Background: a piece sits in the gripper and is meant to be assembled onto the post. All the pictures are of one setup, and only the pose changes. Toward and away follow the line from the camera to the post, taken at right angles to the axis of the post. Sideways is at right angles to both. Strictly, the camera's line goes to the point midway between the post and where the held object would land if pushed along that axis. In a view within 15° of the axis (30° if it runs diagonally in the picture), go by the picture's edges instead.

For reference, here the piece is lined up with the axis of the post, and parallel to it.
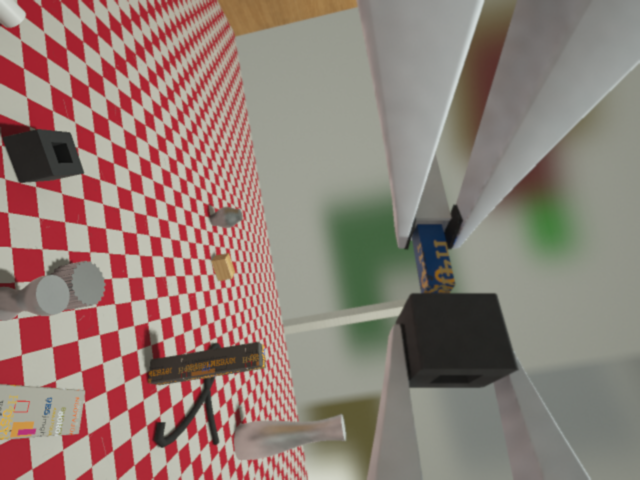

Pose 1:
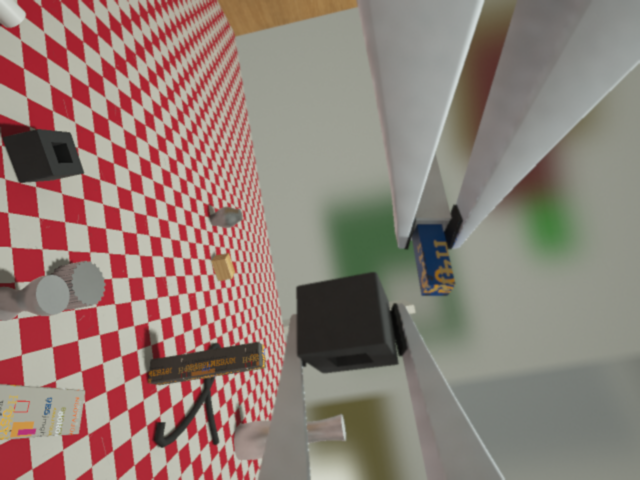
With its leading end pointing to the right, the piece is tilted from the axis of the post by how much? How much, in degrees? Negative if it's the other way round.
-3

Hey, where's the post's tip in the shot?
(438, 290)

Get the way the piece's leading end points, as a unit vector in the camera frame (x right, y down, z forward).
[-0.04, -0.84, 0.54]

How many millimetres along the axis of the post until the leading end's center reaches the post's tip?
1 mm

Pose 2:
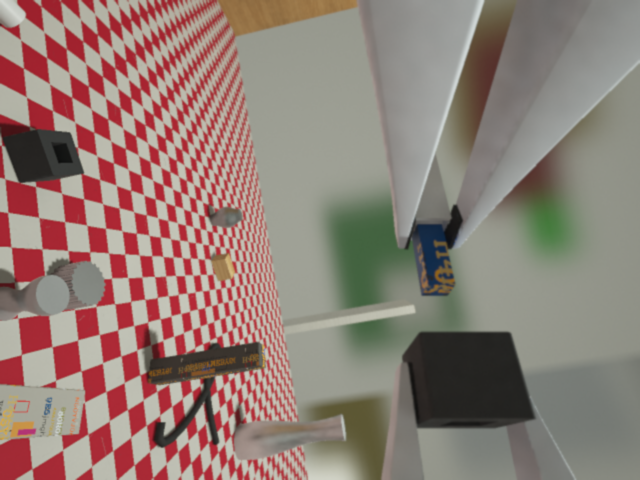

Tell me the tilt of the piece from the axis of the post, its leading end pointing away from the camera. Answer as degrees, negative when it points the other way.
0

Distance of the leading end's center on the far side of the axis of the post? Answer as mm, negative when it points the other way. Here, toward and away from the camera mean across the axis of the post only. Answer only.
0

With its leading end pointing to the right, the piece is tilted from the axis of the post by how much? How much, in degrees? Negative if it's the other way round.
0

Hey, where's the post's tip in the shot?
(438, 290)

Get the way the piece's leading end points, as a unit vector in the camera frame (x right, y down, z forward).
[0.00, -0.84, 0.54]

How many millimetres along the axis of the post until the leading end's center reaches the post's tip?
18 mm

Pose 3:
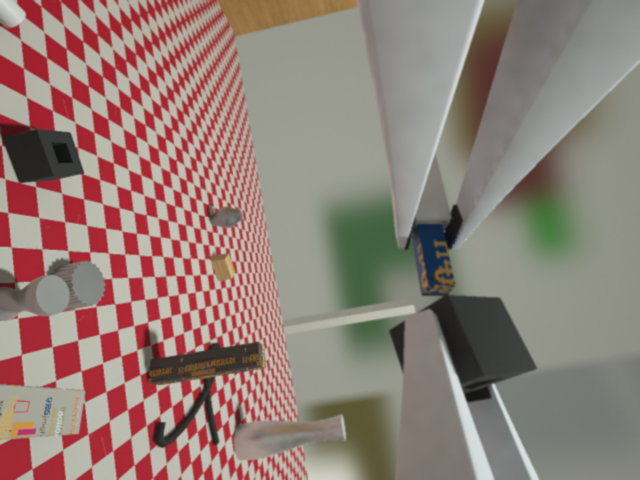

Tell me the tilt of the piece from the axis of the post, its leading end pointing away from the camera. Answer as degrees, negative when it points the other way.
-4

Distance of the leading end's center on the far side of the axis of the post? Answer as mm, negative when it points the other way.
-3

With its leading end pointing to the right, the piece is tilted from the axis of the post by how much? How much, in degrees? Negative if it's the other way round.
-11

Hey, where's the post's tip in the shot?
(438, 290)

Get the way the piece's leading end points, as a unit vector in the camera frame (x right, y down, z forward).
[-0.21, -0.83, 0.52]

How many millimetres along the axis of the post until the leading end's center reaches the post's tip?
9 mm

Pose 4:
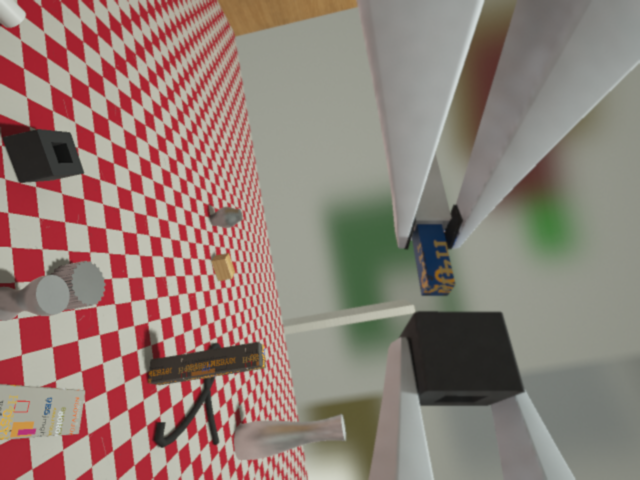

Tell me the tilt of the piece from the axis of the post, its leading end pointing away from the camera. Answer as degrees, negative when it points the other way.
0

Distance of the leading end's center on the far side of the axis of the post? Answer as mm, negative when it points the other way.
+1

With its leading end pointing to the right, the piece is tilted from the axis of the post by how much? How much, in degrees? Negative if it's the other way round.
0

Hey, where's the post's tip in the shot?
(438, 290)

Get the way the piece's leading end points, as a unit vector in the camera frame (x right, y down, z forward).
[0.00, -0.84, 0.54]

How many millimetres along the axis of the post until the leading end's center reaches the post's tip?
11 mm

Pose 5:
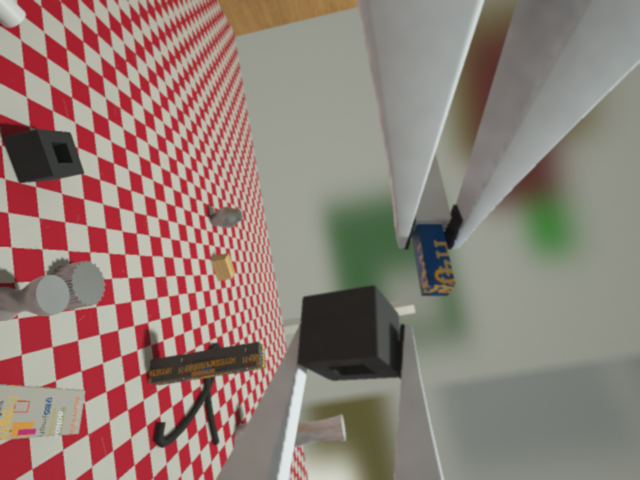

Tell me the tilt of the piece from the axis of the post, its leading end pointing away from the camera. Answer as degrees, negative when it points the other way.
+1

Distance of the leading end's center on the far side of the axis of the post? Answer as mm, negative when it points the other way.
0

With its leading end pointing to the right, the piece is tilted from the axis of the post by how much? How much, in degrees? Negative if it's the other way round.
+3

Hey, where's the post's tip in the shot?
(438, 290)

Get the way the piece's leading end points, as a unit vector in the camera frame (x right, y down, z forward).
[0.05, -0.84, 0.54]

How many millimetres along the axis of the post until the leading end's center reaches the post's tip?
3 mm

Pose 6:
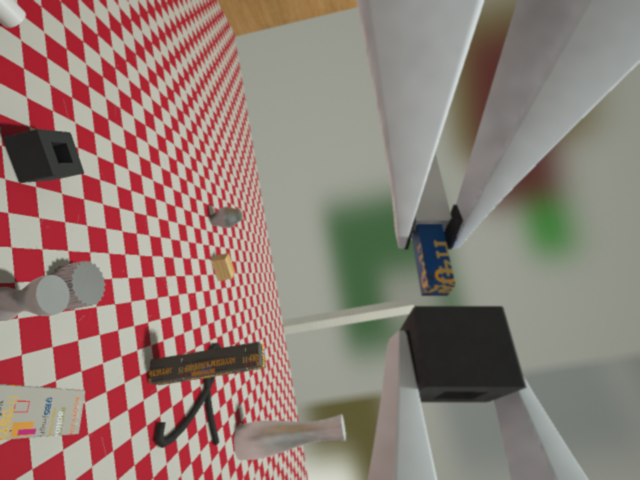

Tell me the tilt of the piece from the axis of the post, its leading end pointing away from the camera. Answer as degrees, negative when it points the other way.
0

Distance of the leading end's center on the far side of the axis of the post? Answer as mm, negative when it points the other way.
-1

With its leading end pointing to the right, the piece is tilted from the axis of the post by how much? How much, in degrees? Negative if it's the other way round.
0

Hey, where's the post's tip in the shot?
(438, 290)

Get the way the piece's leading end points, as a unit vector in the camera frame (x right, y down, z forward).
[0.00, -0.85, 0.53]

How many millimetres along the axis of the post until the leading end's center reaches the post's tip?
11 mm

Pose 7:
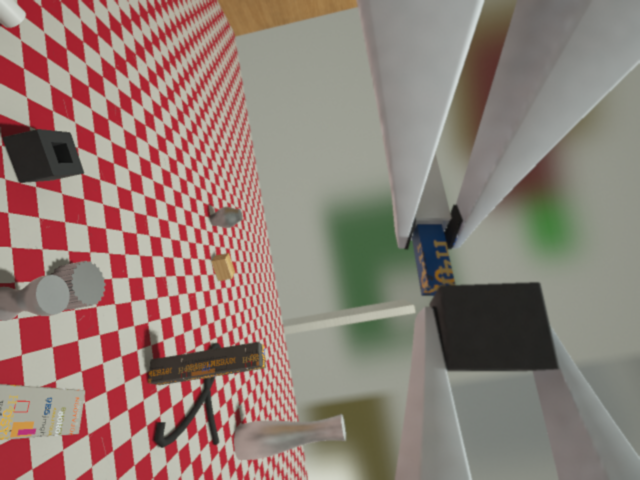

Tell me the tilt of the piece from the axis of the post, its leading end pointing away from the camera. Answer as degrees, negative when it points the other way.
-10

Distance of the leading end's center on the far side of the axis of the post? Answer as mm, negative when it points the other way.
-6

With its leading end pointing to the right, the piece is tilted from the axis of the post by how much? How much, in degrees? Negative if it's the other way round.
+4

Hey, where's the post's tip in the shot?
(438, 290)

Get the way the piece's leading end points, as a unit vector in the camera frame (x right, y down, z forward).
[0.00, -0.93, 0.36]

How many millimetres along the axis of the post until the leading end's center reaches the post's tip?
6 mm
